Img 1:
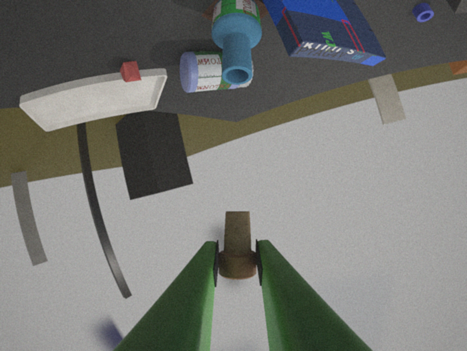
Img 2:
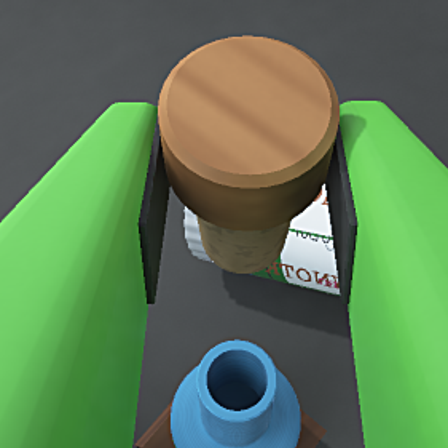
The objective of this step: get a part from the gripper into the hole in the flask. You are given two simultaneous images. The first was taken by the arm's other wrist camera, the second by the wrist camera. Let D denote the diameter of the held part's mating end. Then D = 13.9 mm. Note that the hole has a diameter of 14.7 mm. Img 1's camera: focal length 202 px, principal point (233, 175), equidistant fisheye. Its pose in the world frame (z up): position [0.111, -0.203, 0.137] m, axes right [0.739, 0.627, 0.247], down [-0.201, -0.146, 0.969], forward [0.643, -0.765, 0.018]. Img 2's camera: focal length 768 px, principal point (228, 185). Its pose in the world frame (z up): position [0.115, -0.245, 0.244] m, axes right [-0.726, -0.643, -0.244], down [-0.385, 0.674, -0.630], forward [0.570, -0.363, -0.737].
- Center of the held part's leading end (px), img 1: (237, 211)
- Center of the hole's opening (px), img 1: (237, 76)
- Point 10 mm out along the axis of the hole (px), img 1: (237, 88)
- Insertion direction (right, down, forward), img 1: [0.00, -0.98, 0.19]
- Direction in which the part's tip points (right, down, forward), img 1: [0.00, -0.98, 0.19]
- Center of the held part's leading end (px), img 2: (243, 233)
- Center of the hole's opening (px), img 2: (237, 379)
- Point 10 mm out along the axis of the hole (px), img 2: (237, 368)
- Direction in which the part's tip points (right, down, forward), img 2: [0.00, 0.48, 0.88]
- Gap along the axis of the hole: 82 mm
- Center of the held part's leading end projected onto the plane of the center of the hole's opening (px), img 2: (237, 378)
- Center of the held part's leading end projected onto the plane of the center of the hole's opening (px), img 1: (236, 76)
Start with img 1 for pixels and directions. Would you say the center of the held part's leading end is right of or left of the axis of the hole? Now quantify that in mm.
0 mm
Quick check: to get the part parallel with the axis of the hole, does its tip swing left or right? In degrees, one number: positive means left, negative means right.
0
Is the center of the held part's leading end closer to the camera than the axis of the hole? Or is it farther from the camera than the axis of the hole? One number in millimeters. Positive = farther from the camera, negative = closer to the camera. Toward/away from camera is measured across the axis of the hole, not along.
0
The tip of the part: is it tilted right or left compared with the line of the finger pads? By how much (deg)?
Right, 1 degree
